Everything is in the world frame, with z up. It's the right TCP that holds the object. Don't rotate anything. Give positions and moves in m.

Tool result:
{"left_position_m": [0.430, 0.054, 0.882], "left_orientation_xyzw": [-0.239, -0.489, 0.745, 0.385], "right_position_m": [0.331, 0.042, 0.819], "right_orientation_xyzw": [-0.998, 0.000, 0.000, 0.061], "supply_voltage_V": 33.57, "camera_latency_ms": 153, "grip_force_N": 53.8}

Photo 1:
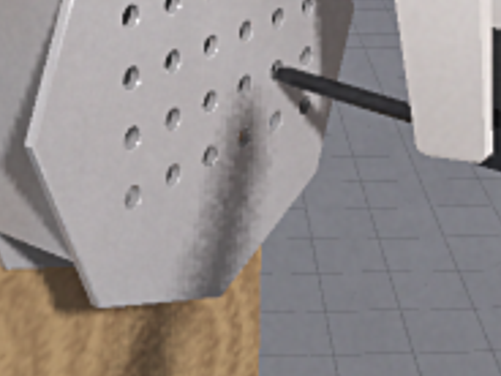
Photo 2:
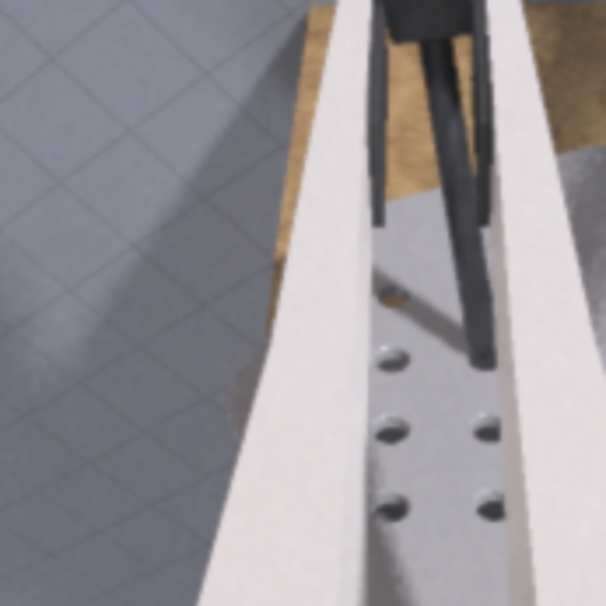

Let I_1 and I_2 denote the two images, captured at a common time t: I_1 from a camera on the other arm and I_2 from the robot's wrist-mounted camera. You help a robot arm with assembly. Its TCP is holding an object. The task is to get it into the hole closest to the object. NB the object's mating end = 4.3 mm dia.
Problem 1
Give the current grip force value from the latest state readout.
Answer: 53.8 N
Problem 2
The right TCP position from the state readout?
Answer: [0.331, 0.042, 0.819]
